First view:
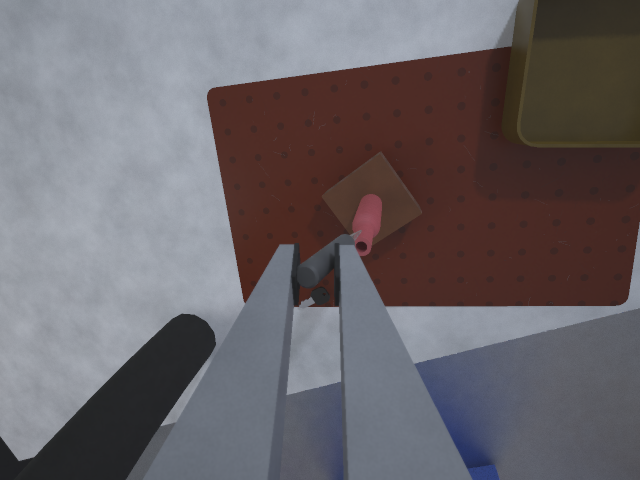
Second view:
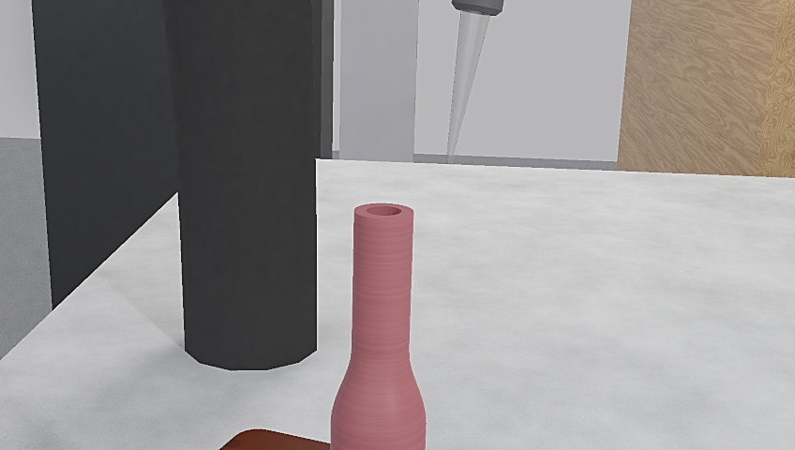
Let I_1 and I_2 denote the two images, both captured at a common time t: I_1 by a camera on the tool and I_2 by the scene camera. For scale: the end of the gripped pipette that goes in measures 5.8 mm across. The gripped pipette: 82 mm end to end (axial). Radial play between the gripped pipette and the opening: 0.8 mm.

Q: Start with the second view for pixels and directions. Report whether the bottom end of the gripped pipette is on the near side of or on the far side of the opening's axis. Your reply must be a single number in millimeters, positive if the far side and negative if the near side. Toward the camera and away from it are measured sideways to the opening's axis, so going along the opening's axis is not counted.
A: -6.5

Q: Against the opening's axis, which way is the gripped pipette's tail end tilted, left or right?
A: right

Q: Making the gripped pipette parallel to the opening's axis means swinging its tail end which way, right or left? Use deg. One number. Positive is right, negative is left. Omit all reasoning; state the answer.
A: -8

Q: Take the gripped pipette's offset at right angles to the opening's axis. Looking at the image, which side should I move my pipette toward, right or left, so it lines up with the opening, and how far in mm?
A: Left, 12.7 mm

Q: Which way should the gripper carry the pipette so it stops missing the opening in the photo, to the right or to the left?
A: It should carry it to the left.

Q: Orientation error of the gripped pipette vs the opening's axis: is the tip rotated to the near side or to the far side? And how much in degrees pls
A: 8° to the near side

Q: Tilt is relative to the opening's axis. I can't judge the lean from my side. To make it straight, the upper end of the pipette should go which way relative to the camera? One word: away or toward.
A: toward
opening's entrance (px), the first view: (361, 246)
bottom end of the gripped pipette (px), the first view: (361, 230)
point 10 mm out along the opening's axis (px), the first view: (360, 252)
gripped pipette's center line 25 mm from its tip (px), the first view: (348, 240)
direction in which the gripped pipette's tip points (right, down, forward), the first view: [0.35, -0.21, 0.91]
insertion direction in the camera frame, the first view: [0.18, -0.29, 0.94]
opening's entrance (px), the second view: (383, 210)
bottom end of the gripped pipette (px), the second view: (448, 163)
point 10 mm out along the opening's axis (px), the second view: (385, 163)
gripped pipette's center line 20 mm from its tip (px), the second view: (466, 62)
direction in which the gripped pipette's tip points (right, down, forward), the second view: [-0.17, 0.98, 0.14]
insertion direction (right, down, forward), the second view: [-0.03, 0.96, 0.28]
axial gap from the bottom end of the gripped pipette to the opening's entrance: 11.9 mm
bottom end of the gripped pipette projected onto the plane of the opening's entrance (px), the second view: (446, 221)
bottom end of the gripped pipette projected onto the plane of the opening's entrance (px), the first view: (362, 225)
